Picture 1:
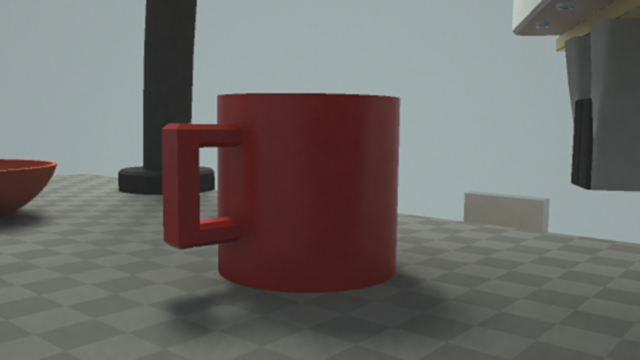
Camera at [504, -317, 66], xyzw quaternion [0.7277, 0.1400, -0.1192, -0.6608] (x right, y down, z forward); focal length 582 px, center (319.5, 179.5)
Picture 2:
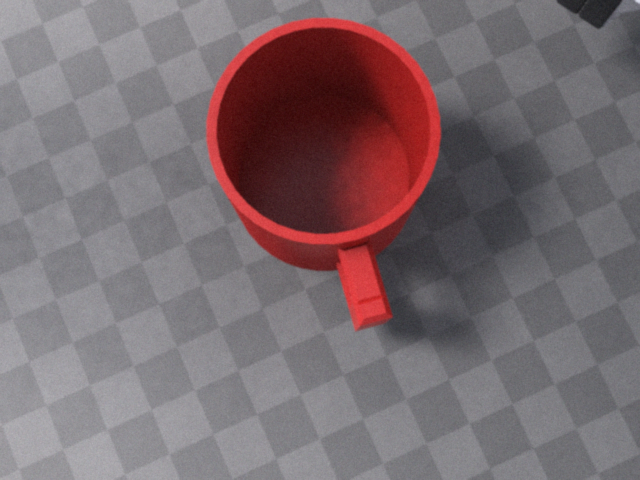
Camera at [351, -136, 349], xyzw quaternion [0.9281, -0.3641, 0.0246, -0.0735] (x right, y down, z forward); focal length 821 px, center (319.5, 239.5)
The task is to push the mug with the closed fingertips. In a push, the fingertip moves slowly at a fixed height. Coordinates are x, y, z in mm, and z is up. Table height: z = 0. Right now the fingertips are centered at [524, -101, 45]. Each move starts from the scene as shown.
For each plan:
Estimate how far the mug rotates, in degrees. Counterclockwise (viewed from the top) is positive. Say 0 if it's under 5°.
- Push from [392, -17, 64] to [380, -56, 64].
20
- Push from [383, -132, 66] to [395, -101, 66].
0
